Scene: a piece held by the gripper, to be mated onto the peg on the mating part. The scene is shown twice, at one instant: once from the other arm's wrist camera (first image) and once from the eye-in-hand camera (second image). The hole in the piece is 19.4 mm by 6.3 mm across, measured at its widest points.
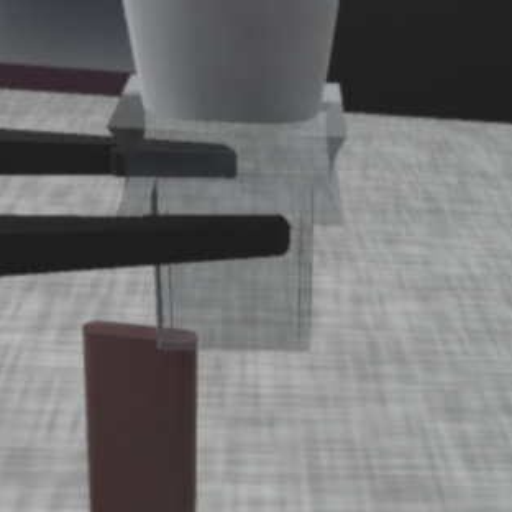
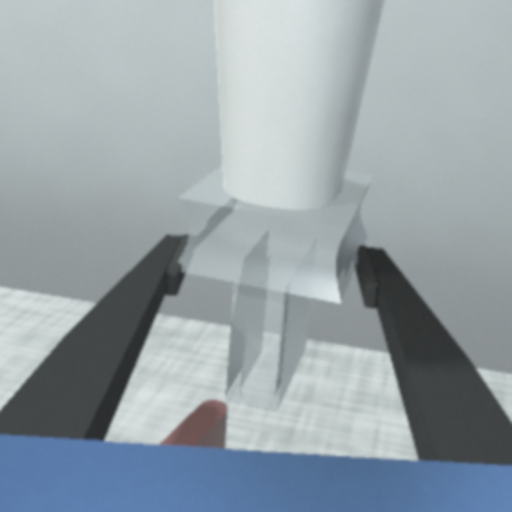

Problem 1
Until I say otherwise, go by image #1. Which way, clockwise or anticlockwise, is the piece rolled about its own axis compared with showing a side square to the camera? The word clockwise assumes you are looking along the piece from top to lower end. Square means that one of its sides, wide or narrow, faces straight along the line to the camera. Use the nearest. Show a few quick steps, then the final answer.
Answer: Across its lower end, its midline runs from x=160, y=336 to x=310, y=339
Square to the camera, that would run from x=160, y=338 to x=309, y=337
So it's rolled about 2° clockwise
So: clockwise
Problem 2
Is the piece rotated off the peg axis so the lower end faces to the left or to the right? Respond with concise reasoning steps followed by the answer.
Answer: Lower end at x=235, y=337
30 mm back along its center line: x=233, y=147
If it were straight, that would be at x=240, y=146
The difference has a component of 7.4 px to the left
At about 7.16 px/mm, that's 7.4 / 7.16 = 1.0 mm
Its top leans asin(1.0 / 30) = 2° that way, so its lower end points to the right
So: right
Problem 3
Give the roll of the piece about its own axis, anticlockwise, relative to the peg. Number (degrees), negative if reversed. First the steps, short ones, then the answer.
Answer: Across its lower end, its midline runs from x=160, y=336 to x=310, y=339
Matched to the peg, that would run from x=162, y=331 to x=309, y=344
So it's rolled about 9° anticlockwise
So: 9
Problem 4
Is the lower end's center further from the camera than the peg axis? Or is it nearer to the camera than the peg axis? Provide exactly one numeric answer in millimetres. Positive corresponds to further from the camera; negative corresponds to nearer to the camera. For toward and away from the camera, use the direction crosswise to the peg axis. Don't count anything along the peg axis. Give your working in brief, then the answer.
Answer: Image #1: lower end at x=235, y=337, peg at x=140, y=331
Image #2: lower end at x=268, y=372, peg at x=194, y=427
Let g be the gap along the axis, d the offset away from image #1's camera, and s the offset to the right in image #1
s ≈ 14.6 mm
In image #1 it looks -1.0 mm out along the axis: 0.91 g + 0.41 d - 0.02 s = -1.0
In image #2 it looks 13.0 mm across the axis (right is positive): -0.96 d + 0.27 s = 13.0
Solving: g = 3.5 mm, d = -9.4 mm
So: -9.4
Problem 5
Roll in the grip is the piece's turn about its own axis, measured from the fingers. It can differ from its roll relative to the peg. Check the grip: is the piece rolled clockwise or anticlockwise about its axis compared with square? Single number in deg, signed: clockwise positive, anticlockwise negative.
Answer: 14
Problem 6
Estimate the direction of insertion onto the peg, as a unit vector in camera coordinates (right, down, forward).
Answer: [-0.11, 0.89, 0.44]
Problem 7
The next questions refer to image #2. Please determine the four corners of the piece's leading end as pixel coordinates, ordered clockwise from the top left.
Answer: x=260, y=338, x=306, y=348, x=277, y=414, x=223, y=401
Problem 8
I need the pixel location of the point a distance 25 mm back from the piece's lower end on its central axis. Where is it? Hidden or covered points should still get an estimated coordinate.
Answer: x=279, y=245
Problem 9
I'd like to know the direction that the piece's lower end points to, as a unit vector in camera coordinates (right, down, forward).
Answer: [-0.09, 0.98, 0.17]
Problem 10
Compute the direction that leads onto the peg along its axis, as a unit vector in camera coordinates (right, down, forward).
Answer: [-0.07, 0.99, 0.13]
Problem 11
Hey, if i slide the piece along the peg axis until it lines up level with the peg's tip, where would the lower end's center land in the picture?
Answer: x=266, y=390
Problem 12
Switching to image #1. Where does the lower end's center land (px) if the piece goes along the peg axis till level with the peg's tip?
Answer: x=235, y=358
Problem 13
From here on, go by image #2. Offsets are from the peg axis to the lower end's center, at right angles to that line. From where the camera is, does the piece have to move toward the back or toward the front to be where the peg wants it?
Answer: front
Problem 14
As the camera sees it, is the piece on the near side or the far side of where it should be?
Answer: the far side
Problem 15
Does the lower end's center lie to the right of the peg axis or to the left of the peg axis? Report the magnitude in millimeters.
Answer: 12.4 mm right
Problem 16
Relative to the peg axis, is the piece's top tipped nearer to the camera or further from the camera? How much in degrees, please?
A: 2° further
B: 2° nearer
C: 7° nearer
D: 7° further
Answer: B
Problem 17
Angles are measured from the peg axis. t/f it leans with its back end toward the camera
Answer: true
